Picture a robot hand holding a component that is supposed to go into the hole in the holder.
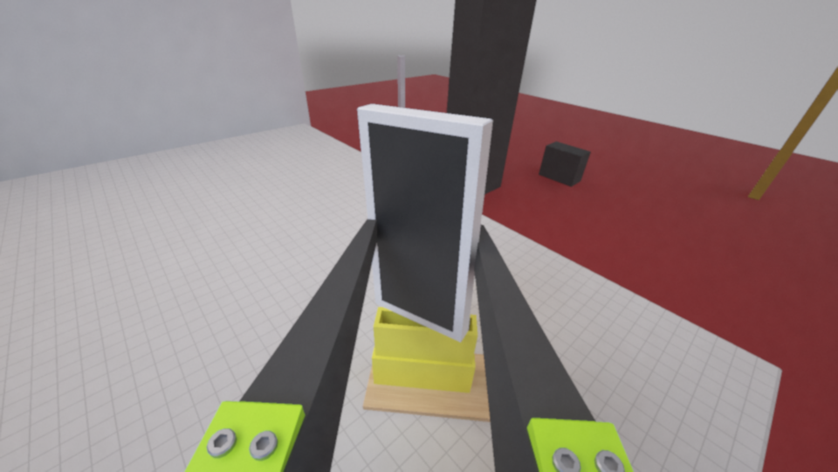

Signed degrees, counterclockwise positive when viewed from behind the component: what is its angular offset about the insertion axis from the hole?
-26

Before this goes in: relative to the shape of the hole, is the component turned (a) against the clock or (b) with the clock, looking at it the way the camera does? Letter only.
b

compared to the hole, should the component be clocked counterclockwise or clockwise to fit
counterclockwise

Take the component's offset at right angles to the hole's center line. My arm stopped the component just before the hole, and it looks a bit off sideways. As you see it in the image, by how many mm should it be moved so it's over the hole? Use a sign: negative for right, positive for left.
-4 mm

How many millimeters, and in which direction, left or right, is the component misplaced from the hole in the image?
4 mm, left

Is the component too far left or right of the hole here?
left

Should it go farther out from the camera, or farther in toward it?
Farther out from the camera, 8 mm.

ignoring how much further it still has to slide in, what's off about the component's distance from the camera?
it's too close

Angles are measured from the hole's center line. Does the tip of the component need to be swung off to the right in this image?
No.

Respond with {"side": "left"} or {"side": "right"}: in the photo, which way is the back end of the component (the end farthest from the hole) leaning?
{"side": "left"}

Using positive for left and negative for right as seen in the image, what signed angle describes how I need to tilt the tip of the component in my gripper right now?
2°

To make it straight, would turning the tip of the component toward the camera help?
No

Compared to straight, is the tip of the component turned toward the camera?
Yes

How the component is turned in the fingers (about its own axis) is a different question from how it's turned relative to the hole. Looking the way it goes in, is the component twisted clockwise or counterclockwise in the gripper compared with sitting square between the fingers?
It's twisted clockwise in the gripper.

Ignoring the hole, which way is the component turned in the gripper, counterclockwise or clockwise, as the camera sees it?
It's turned clockwise in the gripper.
